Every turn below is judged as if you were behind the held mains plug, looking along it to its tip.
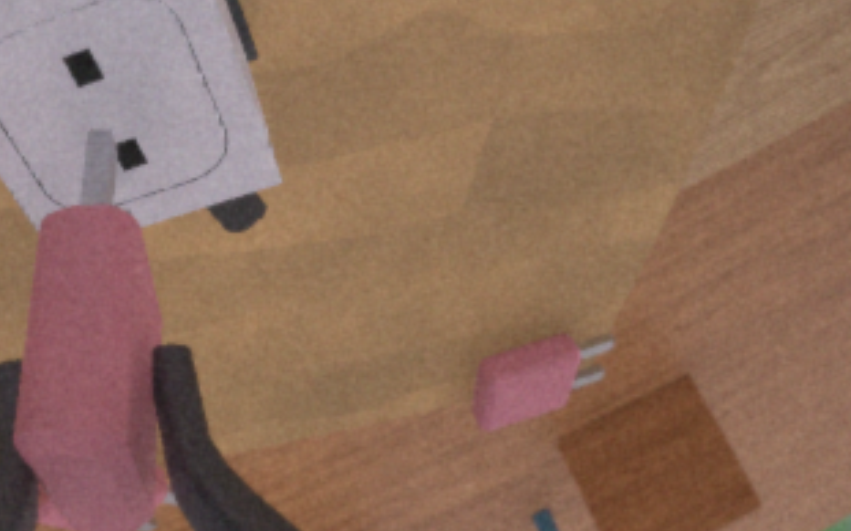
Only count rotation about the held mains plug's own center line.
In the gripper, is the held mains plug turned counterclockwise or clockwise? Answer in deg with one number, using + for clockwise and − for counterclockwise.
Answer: -11
